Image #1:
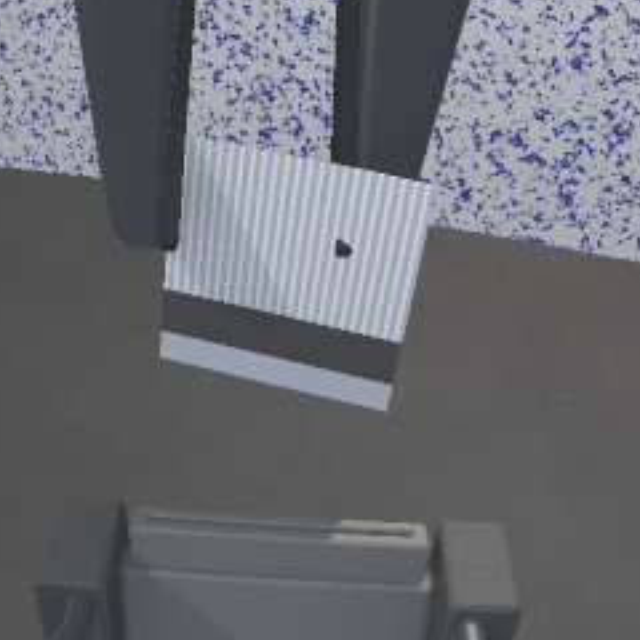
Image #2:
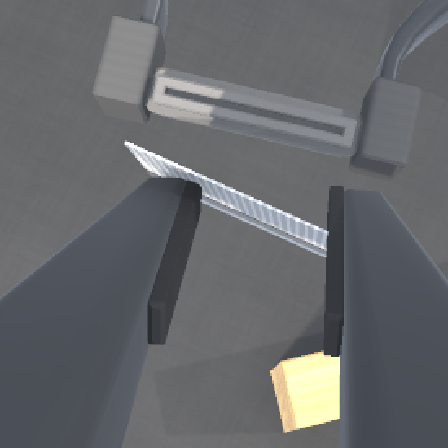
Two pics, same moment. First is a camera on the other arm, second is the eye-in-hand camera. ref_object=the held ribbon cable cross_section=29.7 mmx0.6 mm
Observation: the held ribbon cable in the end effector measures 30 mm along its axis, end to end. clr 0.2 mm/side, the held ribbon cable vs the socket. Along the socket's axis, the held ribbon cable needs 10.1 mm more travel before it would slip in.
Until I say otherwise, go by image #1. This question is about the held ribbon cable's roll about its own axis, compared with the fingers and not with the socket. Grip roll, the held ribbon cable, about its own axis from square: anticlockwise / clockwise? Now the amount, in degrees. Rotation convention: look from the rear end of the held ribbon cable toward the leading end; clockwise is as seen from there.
Clockwise, 20 degrees
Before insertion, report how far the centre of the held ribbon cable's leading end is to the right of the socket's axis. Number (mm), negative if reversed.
-2.1
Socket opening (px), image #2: (254,111)
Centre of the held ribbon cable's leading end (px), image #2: (242,218)
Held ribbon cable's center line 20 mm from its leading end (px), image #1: (291,239)
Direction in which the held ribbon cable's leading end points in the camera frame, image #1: [-0.15, 0.82, 0.55]
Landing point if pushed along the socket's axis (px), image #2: (244,214)
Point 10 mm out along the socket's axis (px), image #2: (253,108)
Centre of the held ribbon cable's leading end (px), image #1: (271,382)
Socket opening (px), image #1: (281,526)
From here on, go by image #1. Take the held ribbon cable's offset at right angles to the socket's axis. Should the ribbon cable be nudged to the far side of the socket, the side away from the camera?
No
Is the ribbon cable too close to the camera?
No.
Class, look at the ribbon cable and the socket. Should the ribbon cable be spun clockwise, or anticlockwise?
anticlockwise
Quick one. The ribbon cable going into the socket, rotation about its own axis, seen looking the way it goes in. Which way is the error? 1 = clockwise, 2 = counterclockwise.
1
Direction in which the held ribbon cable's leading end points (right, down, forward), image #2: [0.00, 0.19, 0.98]
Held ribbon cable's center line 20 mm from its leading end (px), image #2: (234,200)
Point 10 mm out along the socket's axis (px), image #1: (285,449)
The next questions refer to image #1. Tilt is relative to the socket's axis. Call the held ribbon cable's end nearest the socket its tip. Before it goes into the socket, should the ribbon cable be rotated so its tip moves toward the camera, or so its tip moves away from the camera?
It should be rotated so its tip moves toward the camera.
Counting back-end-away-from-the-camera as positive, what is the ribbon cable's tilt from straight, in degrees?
-10 degrees
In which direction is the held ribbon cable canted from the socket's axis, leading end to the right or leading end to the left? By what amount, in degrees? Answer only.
Left, 4 degrees
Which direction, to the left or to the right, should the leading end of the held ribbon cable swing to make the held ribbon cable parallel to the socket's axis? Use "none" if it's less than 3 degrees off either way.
Right
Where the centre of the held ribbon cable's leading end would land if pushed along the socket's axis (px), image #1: (267,453)
